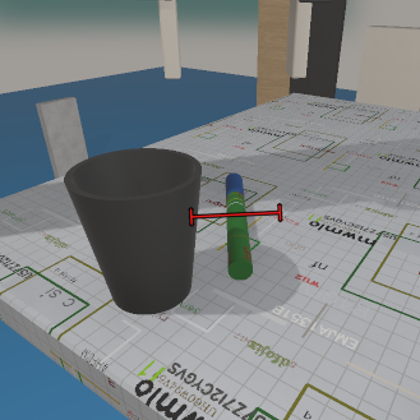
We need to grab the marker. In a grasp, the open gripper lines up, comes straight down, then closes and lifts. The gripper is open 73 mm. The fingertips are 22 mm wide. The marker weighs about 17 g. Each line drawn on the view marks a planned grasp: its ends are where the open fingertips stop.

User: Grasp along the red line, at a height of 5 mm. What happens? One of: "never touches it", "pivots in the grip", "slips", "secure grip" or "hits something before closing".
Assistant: secure grip
